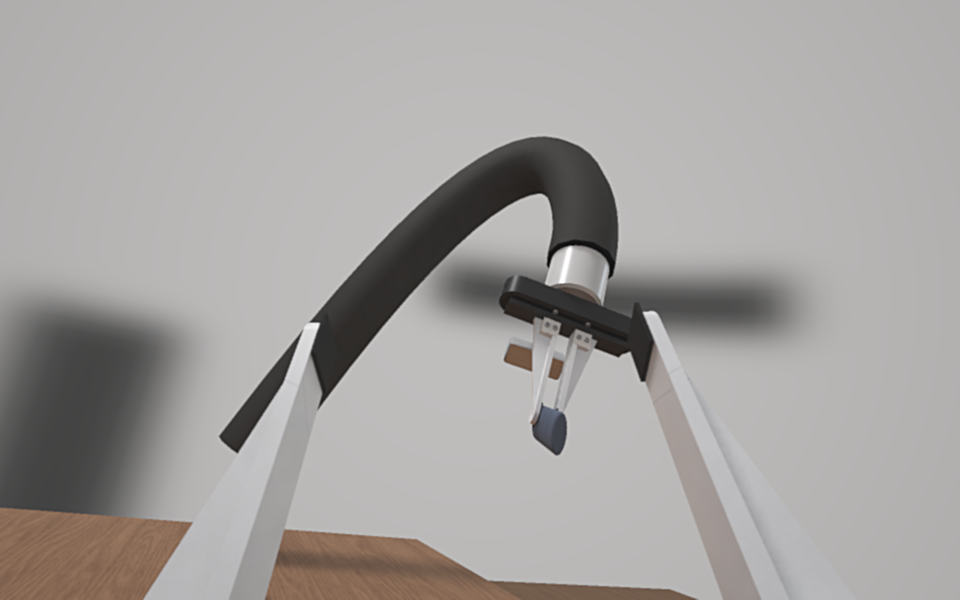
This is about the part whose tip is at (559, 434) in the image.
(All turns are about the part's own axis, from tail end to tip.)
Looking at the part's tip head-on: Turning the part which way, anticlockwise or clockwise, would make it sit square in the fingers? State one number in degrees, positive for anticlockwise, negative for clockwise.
-12

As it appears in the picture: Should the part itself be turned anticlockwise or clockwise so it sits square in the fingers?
clockwise

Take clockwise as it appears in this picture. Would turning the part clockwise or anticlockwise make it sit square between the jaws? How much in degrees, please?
12° clockwise

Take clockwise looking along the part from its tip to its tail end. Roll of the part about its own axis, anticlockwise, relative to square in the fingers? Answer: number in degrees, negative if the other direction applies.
12
